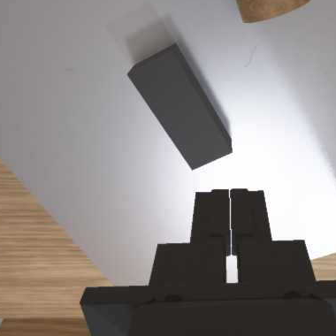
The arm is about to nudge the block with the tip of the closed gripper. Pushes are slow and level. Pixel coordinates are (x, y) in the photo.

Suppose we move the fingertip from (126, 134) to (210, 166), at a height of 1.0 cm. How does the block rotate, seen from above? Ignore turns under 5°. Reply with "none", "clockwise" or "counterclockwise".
counterclockwise
